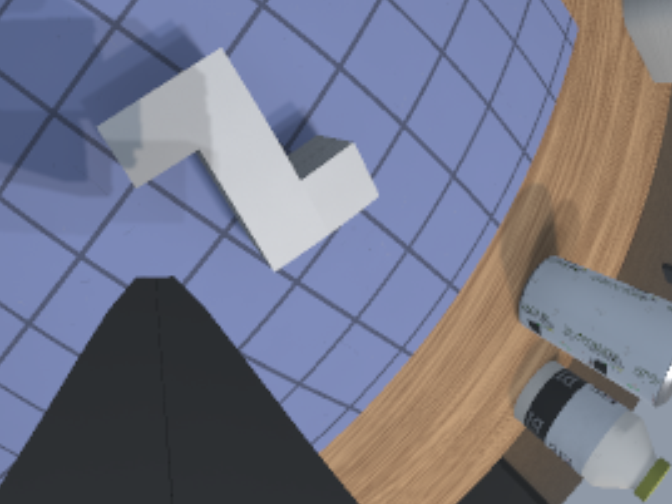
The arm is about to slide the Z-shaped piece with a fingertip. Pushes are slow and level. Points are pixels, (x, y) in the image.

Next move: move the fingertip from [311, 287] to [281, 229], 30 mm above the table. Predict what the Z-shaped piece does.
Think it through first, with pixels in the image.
In the image, it goes mostly up.
The center of mass is at [240, 158]. Projected to the push's height, it's at [248, 163].
The push's line passes through the center of mass.
Pushing up, through the center of mass, slides it with almost no turn.
Answer: It slides along with almost no turn.
